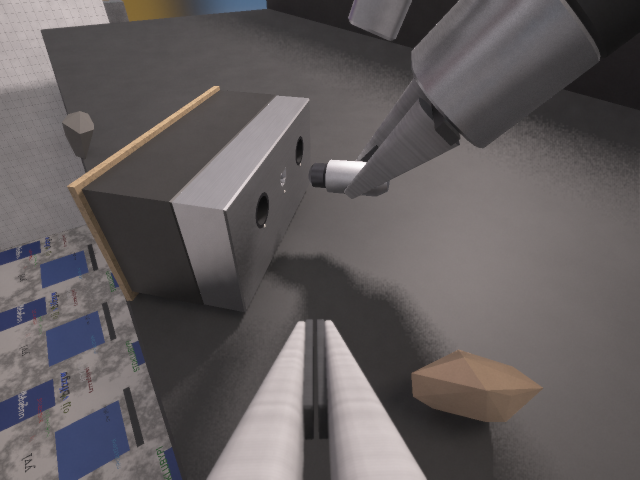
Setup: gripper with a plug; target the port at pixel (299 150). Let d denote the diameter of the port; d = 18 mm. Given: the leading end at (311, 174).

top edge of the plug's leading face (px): (311, 166)
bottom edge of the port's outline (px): (298, 162)
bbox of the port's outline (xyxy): [296, 139, 302, 162]
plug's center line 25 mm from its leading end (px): (345, 177)
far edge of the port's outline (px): (302, 151)
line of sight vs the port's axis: 75°
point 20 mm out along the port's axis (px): (324, 153)
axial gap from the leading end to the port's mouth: 0.017 m
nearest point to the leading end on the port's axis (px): (320, 153)
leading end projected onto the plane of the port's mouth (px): (288, 172)
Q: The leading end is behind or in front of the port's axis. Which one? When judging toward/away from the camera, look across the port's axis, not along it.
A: in front
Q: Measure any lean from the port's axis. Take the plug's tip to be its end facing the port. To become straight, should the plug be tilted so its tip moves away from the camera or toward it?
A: It should be tilted so its tip moves toward the camera.
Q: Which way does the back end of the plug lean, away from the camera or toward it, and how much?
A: Toward the camera, 6 degrees.
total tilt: 6°
